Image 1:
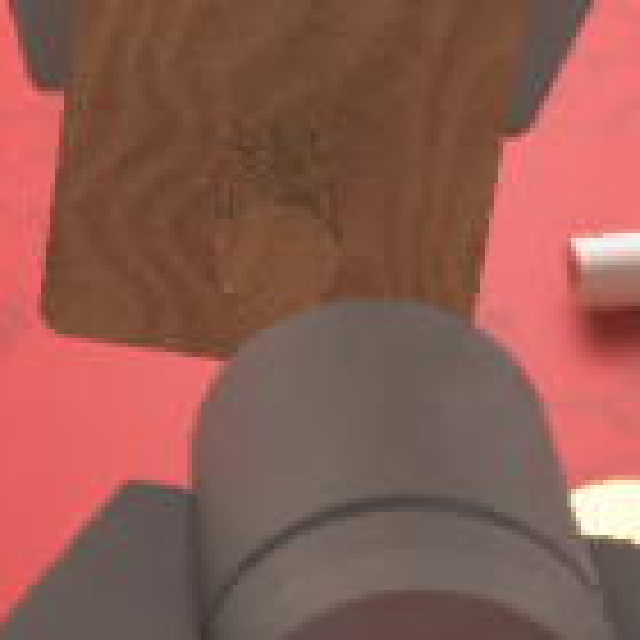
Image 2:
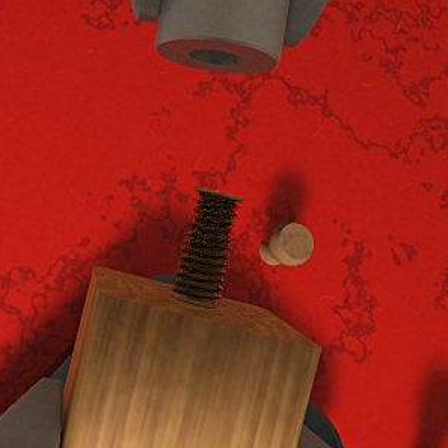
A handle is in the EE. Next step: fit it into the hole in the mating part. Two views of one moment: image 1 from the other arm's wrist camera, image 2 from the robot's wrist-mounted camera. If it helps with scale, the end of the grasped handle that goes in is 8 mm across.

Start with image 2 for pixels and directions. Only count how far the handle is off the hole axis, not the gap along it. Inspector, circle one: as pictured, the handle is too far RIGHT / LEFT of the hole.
Right
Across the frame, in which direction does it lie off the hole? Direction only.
right
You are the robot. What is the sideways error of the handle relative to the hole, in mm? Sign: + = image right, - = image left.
+4 mm
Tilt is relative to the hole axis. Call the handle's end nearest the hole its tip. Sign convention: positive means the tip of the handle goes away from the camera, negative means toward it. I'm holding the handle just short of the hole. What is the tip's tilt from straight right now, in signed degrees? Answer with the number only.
-4
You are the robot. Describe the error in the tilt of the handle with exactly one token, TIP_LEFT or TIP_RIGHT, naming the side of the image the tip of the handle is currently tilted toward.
TIP_RIGHT
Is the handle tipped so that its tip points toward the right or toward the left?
Its tip points toward the right.
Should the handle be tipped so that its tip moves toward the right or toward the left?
Its tip should move toward the left.
